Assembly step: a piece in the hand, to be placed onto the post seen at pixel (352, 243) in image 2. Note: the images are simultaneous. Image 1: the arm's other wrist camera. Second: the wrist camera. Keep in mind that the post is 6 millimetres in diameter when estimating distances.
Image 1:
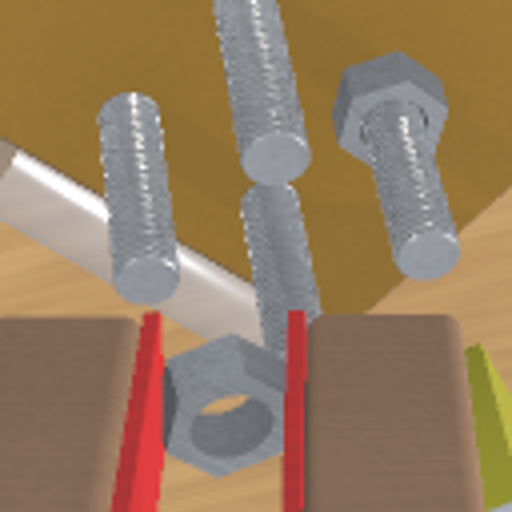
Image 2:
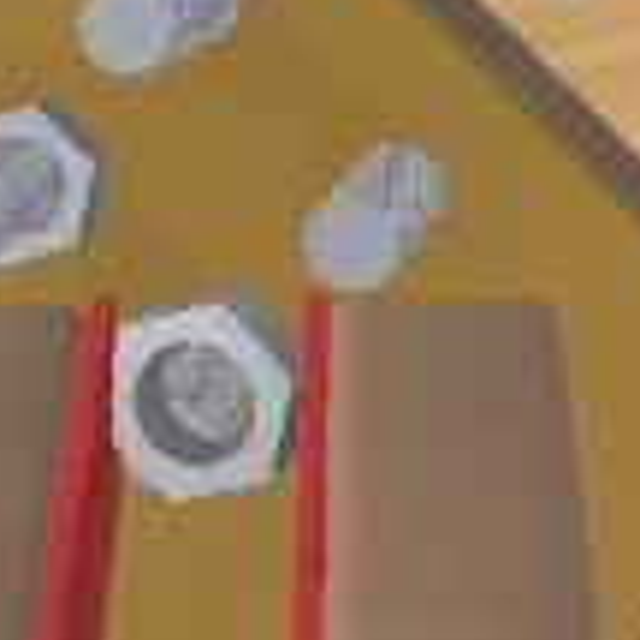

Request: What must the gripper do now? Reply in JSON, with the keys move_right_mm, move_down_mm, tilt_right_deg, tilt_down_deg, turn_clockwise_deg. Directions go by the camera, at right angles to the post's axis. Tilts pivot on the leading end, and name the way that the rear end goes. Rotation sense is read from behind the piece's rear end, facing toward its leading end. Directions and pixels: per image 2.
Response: {"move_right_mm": 4.6, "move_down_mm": -4.7, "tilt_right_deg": 6, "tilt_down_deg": -2, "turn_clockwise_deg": 0}
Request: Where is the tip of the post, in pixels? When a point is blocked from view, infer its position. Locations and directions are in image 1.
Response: (147, 282)
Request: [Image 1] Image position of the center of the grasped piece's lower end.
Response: (218, 383)
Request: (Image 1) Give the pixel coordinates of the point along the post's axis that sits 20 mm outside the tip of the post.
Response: (165, 451)
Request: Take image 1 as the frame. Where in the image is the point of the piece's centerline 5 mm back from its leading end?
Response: (231, 426)
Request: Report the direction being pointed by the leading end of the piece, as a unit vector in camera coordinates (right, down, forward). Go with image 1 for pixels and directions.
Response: [-0.17, -0.65, 0.74]
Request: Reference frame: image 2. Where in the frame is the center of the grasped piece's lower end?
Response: (222, 380)
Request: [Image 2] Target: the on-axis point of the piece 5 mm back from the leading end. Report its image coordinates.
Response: (195, 403)
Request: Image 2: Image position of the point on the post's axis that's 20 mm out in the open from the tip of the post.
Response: (300, 307)
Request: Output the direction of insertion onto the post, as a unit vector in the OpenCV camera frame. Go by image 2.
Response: [0.23, -0.18, 0.96]
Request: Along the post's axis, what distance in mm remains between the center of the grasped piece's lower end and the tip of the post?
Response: 17.4 mm
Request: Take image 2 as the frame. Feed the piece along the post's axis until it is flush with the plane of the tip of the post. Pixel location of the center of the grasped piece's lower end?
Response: (274, 319)
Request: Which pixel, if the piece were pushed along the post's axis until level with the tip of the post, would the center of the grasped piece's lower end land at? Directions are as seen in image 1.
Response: (198, 237)
